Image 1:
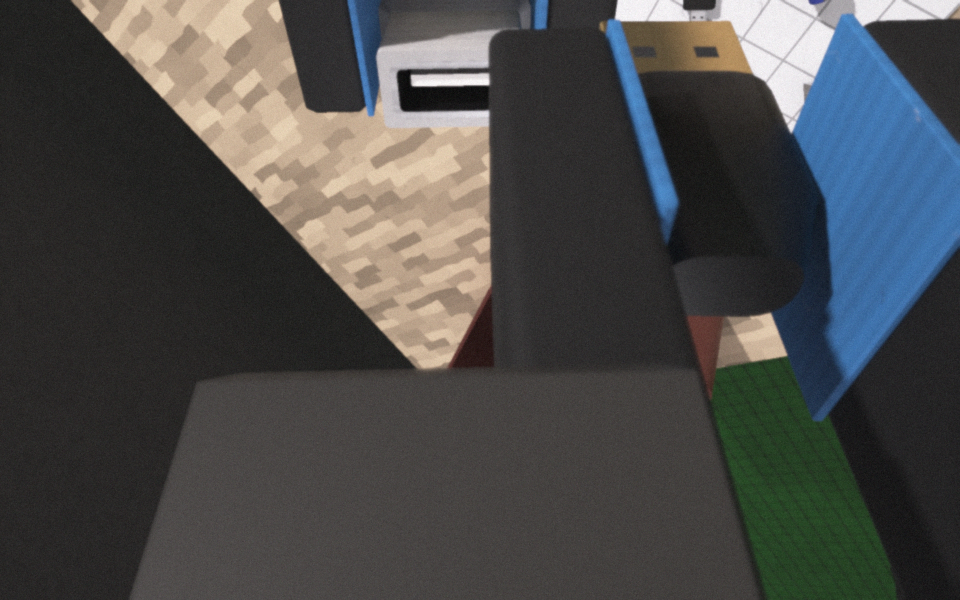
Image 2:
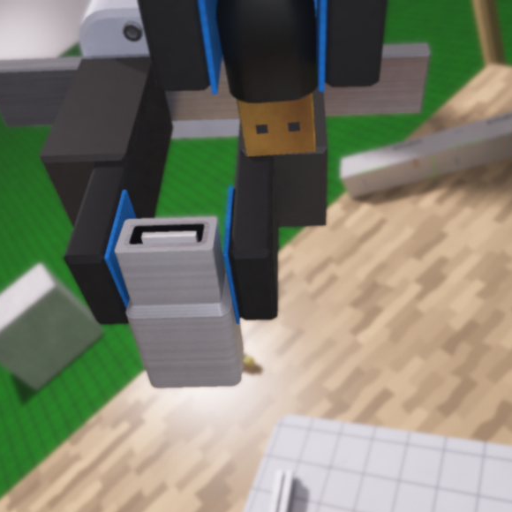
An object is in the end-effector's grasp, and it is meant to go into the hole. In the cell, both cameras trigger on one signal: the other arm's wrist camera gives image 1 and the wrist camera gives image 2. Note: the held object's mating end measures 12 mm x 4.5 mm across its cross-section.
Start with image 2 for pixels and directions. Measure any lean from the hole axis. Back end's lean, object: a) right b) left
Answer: b
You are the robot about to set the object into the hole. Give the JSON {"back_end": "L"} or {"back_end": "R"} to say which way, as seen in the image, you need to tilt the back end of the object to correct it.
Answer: {"back_end": "R"}
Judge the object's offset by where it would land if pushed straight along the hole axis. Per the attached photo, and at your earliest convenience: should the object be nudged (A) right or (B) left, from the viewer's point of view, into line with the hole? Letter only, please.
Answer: B
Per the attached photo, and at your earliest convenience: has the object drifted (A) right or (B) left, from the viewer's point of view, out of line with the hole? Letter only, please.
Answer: A
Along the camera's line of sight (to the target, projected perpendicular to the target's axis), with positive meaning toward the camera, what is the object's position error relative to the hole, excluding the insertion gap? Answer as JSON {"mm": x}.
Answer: {"mm": -5.8}
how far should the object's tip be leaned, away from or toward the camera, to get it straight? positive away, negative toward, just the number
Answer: -8°
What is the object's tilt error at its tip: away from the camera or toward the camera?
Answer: The tip is off by 8° away from the camera.
